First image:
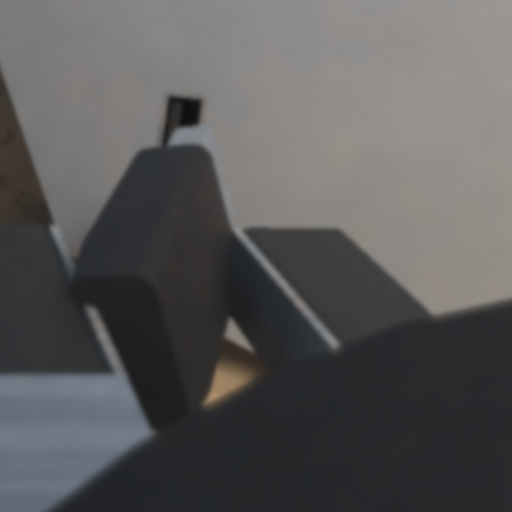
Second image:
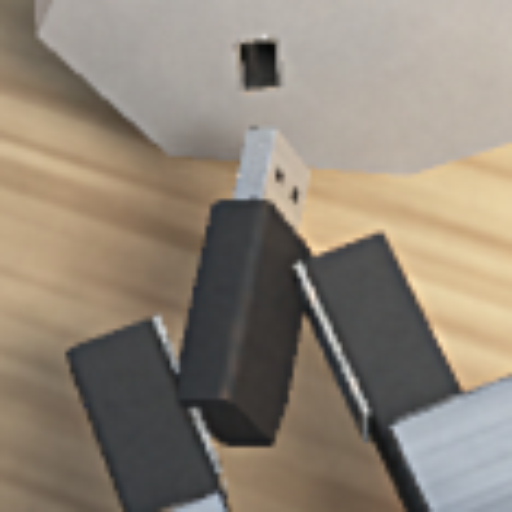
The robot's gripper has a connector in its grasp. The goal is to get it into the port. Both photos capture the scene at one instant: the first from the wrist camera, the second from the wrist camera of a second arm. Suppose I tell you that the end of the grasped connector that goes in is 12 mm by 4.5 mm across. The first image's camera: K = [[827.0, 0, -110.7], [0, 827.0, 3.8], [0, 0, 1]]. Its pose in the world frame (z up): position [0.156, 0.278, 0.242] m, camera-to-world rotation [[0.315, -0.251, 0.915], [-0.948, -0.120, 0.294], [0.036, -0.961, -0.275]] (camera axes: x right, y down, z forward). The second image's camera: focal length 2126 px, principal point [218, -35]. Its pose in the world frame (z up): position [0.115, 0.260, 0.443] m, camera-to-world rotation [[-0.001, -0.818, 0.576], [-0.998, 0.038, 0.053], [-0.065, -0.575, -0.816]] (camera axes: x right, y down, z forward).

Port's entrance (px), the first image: [180, 135]
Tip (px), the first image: [204, 170]
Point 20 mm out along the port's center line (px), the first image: [197, 202]
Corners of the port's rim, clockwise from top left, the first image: [168, 95], [203, 98], [191, 176], [157, 171]
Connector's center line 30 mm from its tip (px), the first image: [153, 294]
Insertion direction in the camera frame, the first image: [0.22, -0.26, 0.94]
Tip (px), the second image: [279, 149]
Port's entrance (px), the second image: [259, 65]
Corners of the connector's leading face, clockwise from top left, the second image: [246, 128], [276, 126], [311, 170], [281, 172]
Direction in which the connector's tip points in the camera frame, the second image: [0.18, -0.82, 0.54]
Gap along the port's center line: 15.4 mm
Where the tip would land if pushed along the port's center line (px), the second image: [266, 55]
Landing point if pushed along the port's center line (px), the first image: [190, 122]
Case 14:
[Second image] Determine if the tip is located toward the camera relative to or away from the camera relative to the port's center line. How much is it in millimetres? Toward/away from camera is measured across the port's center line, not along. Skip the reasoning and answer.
Toward, 2.2 mm
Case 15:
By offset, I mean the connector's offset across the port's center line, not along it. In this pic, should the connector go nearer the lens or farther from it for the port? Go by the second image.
Farther
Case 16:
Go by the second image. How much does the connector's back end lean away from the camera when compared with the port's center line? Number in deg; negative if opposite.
0
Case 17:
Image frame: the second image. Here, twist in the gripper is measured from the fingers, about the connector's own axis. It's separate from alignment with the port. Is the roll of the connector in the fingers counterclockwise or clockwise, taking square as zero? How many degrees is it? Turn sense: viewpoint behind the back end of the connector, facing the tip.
Counterclockwise, 22°
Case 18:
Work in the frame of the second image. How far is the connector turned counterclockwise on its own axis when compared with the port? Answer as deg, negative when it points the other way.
21
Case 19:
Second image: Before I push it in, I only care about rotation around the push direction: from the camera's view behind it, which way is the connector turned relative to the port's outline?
Counterclockwise
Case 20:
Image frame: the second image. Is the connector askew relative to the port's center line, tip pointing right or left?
Right
